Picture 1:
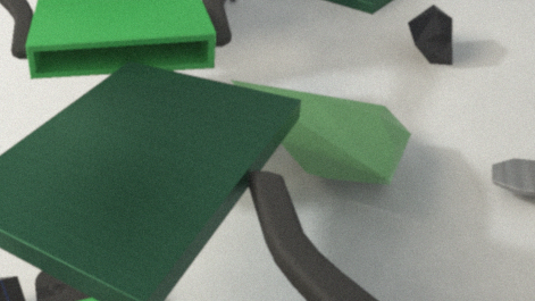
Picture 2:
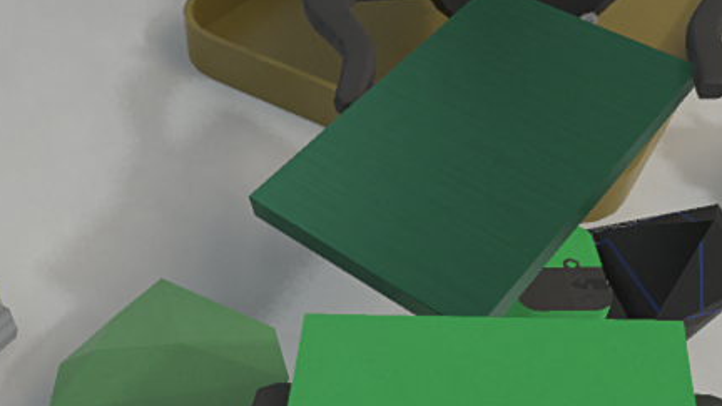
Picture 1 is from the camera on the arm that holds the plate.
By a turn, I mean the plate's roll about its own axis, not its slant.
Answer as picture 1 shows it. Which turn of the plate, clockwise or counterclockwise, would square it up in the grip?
Clockwise

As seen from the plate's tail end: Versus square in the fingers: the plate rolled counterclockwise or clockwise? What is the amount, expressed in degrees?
4° counterclockwise

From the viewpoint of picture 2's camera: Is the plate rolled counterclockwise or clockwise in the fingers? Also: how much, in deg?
4° clockwise

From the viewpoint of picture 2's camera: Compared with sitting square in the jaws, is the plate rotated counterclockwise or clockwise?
Clockwise

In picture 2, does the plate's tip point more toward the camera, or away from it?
Toward
